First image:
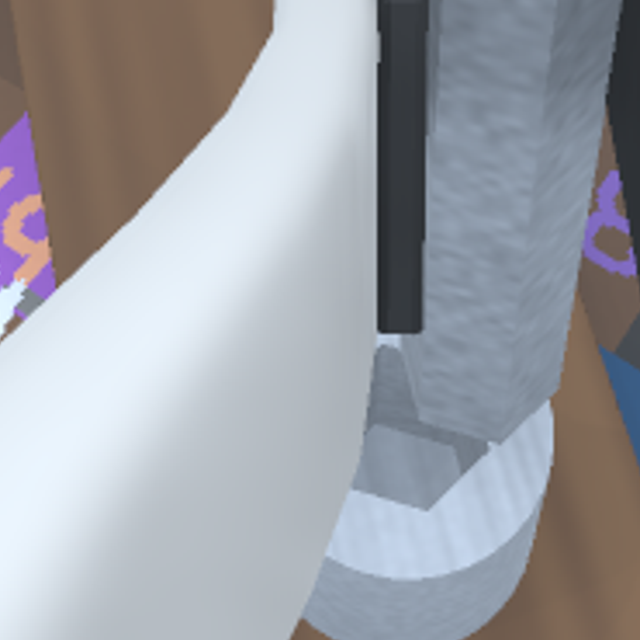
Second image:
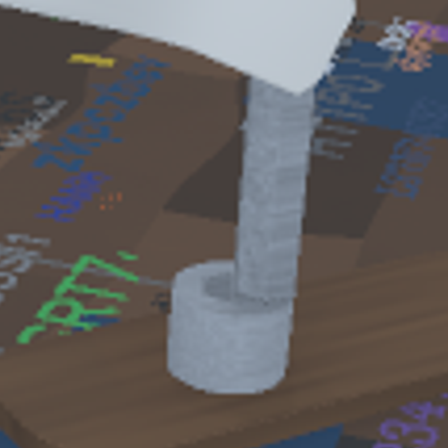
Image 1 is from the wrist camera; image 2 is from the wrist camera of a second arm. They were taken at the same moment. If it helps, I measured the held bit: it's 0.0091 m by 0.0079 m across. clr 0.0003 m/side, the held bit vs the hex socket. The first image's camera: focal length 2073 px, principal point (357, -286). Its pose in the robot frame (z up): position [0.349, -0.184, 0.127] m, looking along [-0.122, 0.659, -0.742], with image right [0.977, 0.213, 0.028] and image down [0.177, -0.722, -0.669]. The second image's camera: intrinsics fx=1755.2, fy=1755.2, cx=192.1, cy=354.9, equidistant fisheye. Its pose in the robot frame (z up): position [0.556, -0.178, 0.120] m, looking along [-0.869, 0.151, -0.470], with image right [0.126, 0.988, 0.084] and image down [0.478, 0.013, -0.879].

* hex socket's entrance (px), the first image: (404, 425)
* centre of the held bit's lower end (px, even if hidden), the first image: (477, 370)
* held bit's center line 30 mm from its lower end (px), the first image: (506, 82)
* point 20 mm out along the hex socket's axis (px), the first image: (422, 251)
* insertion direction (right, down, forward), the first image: [-0.03, 0.67, 0.74]
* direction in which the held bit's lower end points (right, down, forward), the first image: [0.00, 0.66, 0.75]
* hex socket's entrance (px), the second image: (233, 288)
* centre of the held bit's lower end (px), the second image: (263, 290)
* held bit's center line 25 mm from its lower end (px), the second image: (279, 115)
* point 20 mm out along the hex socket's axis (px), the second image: (248, 152)
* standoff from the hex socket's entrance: 1 mm
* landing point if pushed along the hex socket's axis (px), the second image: (262, 299)
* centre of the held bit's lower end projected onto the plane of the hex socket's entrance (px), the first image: (475, 381)
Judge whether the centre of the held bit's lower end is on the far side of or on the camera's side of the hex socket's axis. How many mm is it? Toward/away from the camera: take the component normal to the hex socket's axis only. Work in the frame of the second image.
camera's side, 3 mm
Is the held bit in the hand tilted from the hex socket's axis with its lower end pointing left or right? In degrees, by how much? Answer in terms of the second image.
right, 1°
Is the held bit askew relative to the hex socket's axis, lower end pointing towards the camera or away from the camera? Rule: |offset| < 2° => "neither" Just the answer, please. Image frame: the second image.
neither
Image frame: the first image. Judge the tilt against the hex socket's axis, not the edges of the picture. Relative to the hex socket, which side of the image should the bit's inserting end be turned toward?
Left
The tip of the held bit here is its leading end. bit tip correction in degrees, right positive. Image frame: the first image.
-2
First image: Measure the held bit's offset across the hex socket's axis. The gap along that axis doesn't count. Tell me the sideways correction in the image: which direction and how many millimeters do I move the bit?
Left, 4 mm
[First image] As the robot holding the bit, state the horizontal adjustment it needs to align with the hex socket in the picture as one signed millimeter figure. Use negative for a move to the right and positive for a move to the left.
+4 mm
